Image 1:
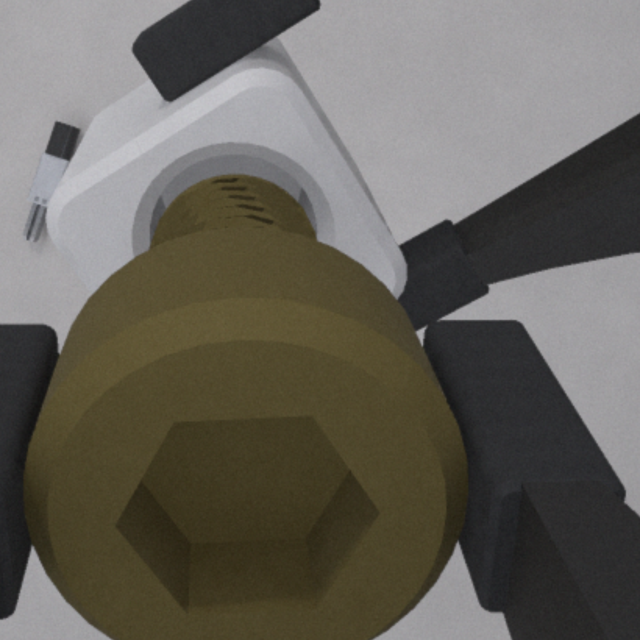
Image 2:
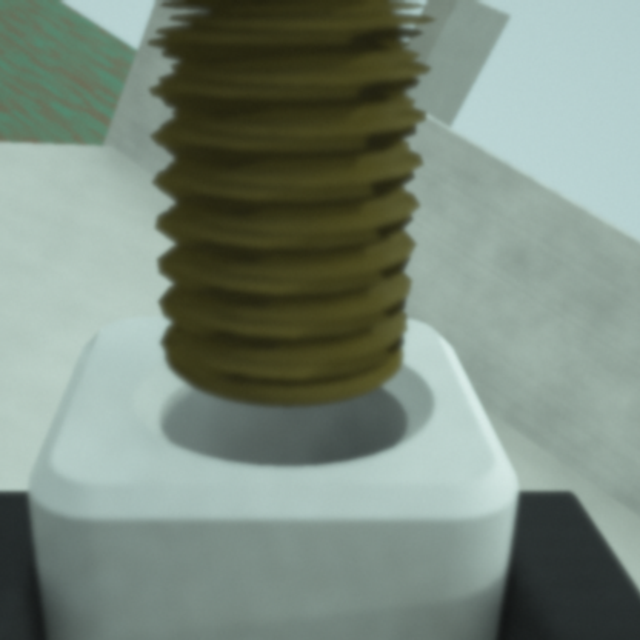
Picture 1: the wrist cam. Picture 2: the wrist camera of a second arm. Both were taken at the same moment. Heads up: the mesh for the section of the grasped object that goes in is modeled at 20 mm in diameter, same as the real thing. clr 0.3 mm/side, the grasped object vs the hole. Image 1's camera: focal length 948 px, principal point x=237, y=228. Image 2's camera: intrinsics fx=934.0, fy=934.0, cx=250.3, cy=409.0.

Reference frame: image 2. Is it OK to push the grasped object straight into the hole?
Yes. It's lined up and straight, so guide it straight in.
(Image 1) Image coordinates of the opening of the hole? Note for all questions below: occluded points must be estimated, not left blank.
x=233, y=241
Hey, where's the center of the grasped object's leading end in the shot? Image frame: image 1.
x=234, y=250
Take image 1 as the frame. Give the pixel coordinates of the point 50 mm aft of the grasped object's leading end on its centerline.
x=247, y=511
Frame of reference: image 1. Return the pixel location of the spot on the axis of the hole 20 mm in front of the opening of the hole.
x=237, y=310
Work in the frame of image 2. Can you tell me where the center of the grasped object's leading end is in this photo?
x=283, y=357
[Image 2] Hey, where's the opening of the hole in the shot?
x=283, y=392
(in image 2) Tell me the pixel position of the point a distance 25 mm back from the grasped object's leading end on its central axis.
x=289, y=25
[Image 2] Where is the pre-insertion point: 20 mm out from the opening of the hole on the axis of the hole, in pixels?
x=287, y=144
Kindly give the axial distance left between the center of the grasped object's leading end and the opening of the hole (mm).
3.1 mm
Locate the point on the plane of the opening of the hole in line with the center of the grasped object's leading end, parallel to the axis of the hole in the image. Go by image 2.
x=282, y=392
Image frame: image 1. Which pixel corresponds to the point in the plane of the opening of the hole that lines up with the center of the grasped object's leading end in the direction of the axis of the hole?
x=234, y=241
